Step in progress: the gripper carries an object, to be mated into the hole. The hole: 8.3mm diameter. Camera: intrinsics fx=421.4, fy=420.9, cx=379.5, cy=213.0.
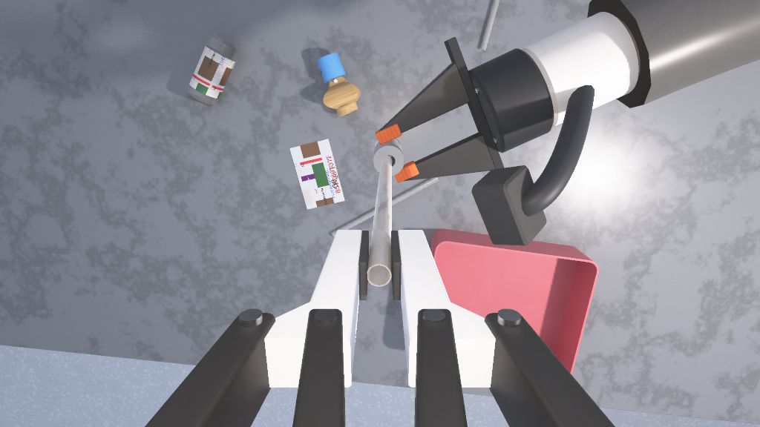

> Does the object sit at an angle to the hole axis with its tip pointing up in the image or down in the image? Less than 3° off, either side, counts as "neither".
neither
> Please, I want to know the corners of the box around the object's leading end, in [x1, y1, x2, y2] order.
[381, 155, 392, 166]
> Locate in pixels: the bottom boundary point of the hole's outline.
[388, 167]
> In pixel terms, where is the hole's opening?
[388, 161]
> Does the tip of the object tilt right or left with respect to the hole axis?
right
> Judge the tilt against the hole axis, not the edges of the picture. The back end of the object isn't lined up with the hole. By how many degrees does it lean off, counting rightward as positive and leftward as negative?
-2°
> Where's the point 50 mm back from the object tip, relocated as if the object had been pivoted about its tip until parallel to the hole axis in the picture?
[387, 180]
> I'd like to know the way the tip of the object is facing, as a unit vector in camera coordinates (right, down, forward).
[0.03, -0.32, 0.95]
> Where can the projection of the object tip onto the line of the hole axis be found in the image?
[389, 161]
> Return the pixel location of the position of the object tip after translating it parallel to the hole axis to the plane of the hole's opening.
[386, 160]
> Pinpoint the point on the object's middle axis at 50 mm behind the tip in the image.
[385, 179]
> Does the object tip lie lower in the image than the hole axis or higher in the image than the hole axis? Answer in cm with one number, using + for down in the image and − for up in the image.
-0.07
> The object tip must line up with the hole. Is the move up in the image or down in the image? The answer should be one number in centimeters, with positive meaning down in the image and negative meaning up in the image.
0.07
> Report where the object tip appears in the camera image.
[386, 160]
